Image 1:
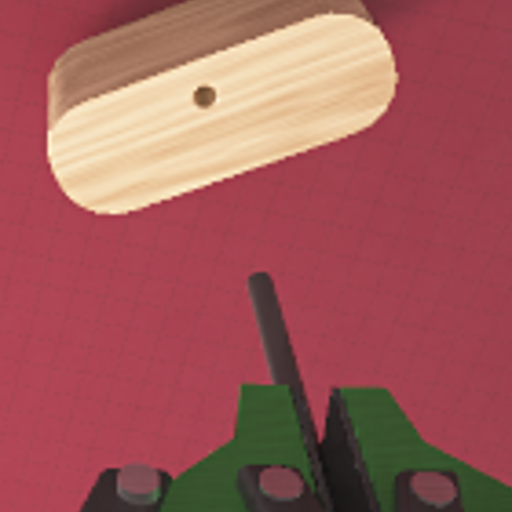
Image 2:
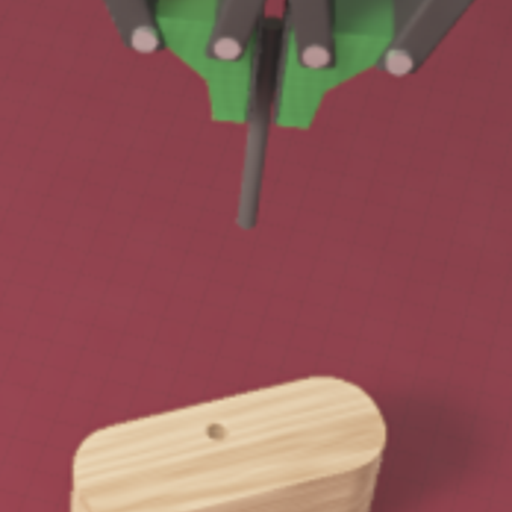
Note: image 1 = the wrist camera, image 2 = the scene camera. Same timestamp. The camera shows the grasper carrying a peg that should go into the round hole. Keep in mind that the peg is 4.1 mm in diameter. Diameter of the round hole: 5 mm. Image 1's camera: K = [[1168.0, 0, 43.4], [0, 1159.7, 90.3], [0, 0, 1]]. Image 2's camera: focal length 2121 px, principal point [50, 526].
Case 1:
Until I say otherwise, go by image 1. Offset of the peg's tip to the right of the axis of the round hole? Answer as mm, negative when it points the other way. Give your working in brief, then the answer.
Tip at [259, 282], round hole at [205, 97]
Gap along the axis ≈ 67.2 mm
Pushed straight in, it lands at [207, 95]
Its miss has a component of 3.2 px to the right
Scale that way ≈ 4.91 px/mm
Offset = 3.2 / 4.91 = 0.7 mm
Final answer: 0.7
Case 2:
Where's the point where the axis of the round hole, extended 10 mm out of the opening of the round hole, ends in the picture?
[211, 118]
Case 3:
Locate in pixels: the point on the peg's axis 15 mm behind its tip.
[276, 343]
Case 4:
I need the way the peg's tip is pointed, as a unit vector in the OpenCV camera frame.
[0.01, -0.43, 0.90]
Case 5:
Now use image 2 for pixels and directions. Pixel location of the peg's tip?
[246, 221]
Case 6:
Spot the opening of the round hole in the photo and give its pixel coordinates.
[217, 430]
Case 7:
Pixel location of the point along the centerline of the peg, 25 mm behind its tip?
[258, 131]
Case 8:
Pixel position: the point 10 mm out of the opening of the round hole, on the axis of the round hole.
[221, 402]
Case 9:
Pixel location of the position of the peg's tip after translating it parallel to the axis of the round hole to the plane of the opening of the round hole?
[220, 429]
